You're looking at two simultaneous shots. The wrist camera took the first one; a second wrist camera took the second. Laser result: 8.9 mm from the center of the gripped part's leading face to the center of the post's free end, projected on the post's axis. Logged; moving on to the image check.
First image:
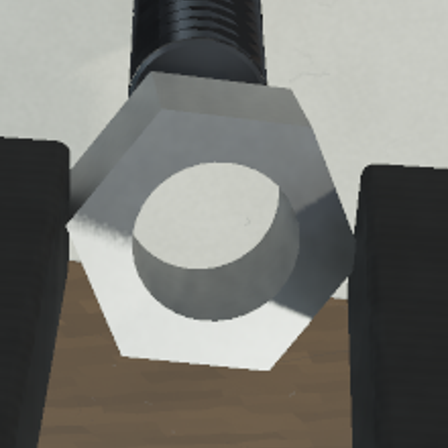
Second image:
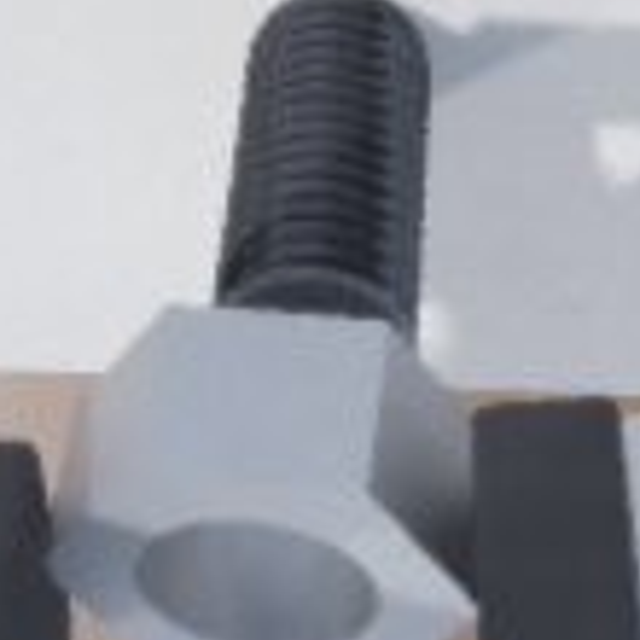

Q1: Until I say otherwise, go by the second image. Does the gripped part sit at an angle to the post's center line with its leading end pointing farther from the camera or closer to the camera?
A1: closer

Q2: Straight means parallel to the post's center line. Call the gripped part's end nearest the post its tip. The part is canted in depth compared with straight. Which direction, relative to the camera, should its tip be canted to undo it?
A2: Away from the camera

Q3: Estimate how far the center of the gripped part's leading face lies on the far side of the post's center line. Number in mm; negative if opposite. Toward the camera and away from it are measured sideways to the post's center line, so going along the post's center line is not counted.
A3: -3.2

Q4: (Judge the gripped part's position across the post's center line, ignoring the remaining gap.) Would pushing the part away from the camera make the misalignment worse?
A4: No

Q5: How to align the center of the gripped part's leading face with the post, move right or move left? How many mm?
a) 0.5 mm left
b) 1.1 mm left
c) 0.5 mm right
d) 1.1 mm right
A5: d

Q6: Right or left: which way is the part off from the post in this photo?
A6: It's off to the left.

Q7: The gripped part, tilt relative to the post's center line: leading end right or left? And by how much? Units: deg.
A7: 3° right

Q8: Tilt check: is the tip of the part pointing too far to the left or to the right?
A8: right

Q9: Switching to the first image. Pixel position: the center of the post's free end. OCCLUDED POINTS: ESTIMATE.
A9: (198, 103)

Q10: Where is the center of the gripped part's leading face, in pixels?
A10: (201, 195)

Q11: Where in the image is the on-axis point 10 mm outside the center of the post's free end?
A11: (198, 165)

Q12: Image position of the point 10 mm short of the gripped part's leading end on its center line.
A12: (215, 241)

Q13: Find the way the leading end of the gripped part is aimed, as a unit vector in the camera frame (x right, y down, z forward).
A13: [-0.11, -0.22, 0.97]

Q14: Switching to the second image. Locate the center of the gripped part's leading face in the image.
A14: (284, 420)

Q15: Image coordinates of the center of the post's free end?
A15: (311, 356)

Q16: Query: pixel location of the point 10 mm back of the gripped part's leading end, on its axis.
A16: (257, 585)

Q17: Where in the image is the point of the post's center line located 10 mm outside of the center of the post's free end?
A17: (299, 481)

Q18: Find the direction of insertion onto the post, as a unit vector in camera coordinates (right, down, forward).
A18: [0.08, -0.60, 0.80]

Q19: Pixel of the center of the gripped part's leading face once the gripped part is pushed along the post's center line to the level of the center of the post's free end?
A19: (296, 310)

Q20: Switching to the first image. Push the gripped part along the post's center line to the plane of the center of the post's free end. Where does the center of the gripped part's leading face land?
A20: (201, 138)

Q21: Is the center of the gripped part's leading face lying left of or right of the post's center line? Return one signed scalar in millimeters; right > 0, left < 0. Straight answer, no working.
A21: 0.2

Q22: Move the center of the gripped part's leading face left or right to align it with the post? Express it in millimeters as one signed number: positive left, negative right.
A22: 0.2

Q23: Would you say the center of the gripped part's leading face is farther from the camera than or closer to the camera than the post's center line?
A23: farther

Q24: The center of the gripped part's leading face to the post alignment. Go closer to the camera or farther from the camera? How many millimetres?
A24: 3.4 mm closer
